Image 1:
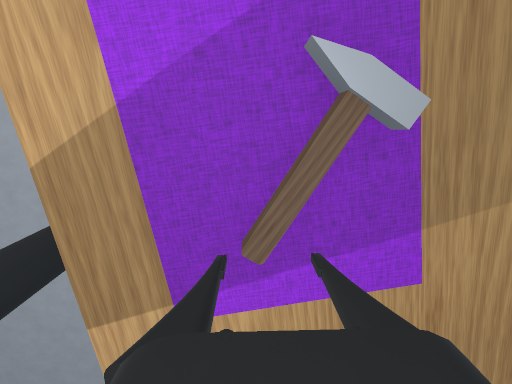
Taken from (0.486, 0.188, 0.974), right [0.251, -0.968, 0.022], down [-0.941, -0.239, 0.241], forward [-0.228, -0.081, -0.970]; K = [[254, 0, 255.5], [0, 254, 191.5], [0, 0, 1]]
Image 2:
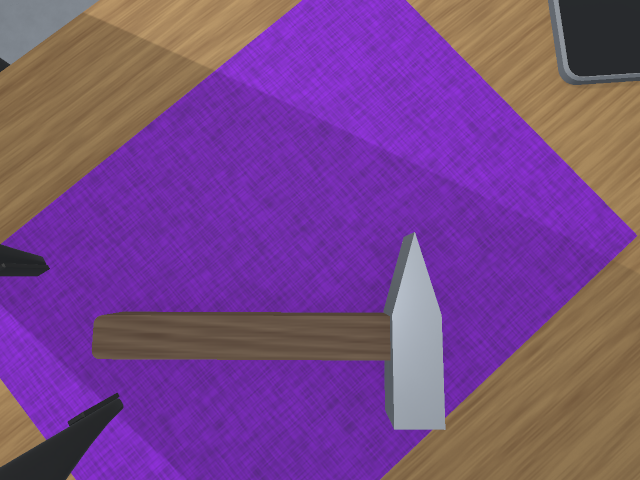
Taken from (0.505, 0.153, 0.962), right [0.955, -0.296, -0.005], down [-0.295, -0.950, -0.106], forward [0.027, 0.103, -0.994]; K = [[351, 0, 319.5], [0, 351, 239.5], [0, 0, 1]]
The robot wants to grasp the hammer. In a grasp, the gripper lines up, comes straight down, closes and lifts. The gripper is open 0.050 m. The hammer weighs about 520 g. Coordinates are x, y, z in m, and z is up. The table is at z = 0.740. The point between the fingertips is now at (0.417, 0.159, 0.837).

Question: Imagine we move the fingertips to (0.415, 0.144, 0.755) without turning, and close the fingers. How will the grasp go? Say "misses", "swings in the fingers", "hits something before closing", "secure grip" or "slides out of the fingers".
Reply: swings in the fingers

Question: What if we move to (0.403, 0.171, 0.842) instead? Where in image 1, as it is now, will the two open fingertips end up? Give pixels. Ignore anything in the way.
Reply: (201, 280) and (287, 278)

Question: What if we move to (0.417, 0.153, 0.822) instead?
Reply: (238, 249) and (315, 247)

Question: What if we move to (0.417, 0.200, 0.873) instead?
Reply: (129, 278) and (242, 276)

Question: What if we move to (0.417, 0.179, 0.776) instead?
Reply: (210, 216) and (271, 215)

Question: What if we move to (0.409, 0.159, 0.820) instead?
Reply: (226, 255) and (301, 254)

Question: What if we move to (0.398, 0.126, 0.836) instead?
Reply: (271, 295) and (351, 294)

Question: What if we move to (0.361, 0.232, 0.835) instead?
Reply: (93, 310) and (173, 308)

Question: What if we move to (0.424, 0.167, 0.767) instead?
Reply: (227, 208) and (285, 207)
